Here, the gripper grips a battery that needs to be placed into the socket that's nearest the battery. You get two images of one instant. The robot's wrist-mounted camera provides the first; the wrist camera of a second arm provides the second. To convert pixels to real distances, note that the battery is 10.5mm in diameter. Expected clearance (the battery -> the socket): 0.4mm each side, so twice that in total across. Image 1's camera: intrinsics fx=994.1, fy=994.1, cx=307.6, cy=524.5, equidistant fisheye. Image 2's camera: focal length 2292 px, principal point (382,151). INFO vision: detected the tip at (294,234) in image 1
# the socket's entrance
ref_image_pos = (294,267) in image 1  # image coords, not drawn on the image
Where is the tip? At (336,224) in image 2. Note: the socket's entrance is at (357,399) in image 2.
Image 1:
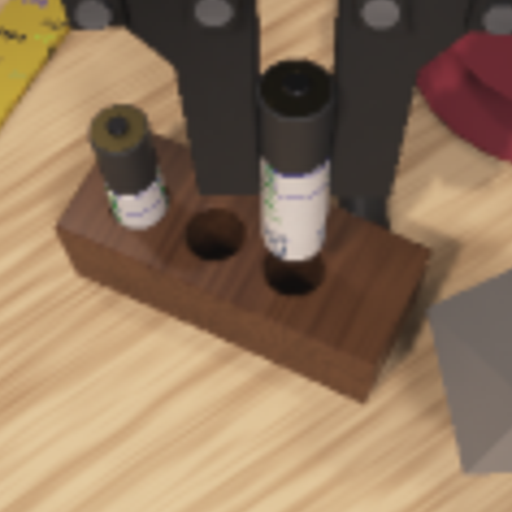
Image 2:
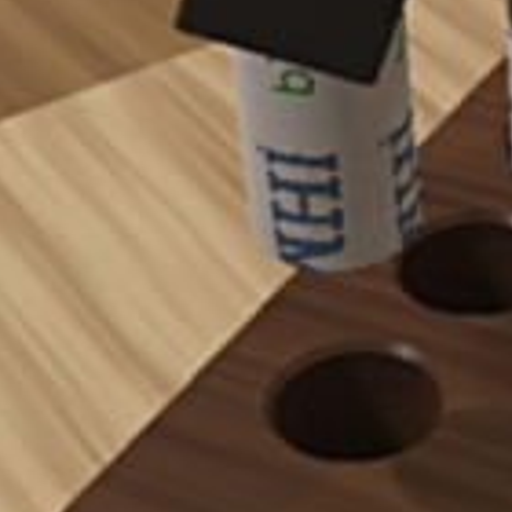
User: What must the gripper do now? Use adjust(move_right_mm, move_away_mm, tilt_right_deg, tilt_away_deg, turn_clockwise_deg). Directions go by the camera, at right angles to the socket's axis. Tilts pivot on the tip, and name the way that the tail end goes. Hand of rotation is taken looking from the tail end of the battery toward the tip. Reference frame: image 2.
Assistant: adjust(0.2, -0.2, 0, 0, 0)
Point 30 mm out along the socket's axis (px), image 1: (295,187)
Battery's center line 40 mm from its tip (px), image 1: (296,104)
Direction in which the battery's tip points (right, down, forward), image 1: [-0.02, 0.17, 0.98]
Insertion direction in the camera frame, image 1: [-0.02, 0.17, 0.98]
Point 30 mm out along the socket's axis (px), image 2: (319,6)
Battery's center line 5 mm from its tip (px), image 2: (330,158)
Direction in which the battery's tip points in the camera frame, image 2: [0.07, 0.82, 0.56]
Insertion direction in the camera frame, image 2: [0.07, 0.82, 0.56]
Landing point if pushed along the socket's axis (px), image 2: (353,397)
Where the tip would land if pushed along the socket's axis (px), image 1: (293,268)
